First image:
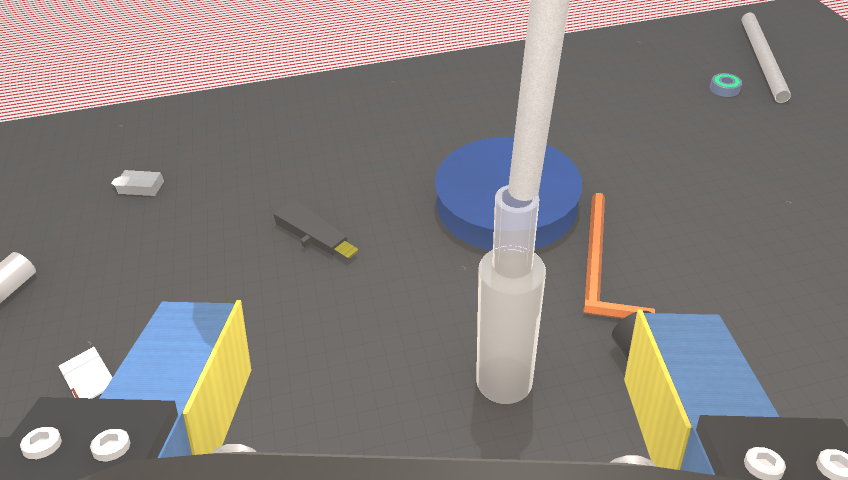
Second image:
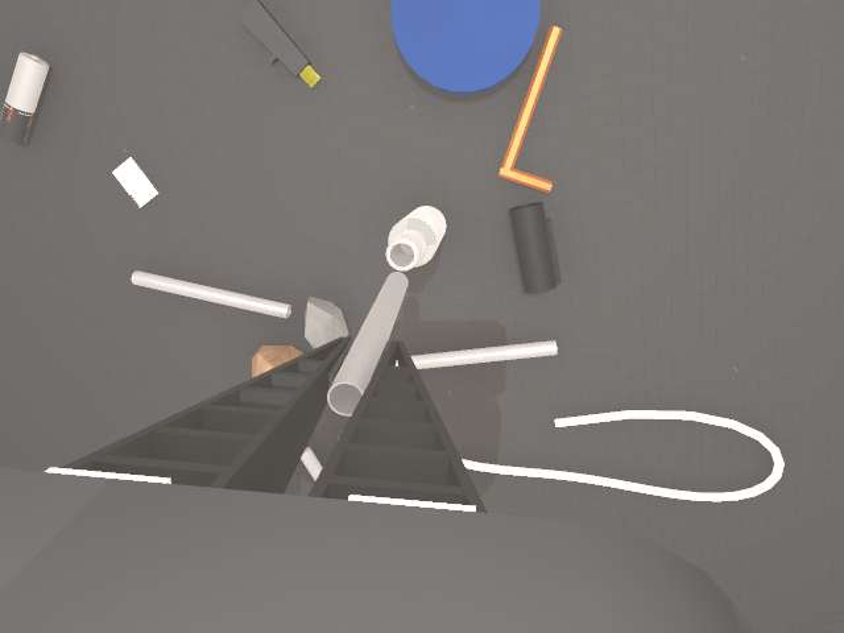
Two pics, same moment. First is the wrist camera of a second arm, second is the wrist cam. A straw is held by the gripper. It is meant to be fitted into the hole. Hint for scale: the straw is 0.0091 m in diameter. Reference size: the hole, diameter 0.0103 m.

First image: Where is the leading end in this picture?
(523, 190)

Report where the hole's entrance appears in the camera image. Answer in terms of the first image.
(517, 197)

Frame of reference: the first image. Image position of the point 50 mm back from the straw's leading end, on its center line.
(544, 42)

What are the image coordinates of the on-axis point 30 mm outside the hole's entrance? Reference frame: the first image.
(522, 119)

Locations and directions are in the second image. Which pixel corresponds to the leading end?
(397, 282)

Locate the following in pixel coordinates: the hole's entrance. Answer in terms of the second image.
(402, 255)

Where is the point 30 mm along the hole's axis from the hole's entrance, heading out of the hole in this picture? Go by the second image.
(390, 268)

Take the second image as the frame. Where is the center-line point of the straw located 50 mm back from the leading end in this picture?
(379, 323)

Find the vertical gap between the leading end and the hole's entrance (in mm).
11.0 mm

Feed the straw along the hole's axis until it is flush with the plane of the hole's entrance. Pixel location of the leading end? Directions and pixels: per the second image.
(401, 276)

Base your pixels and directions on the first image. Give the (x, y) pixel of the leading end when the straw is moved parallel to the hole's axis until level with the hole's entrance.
(521, 217)

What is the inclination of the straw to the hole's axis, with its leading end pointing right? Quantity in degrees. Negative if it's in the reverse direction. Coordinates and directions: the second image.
-2

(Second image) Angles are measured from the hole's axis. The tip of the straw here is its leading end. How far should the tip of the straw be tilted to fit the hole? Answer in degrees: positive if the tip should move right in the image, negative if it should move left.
+2°

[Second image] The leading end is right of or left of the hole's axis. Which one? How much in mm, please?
left, 0.6 mm

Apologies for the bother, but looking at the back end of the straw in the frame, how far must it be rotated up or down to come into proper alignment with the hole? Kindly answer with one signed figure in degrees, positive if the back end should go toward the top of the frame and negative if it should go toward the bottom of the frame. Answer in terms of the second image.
+3°

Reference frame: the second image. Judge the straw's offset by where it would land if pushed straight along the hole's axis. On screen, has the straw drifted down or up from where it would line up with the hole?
Down

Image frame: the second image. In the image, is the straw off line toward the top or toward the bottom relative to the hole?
Toward the bottom
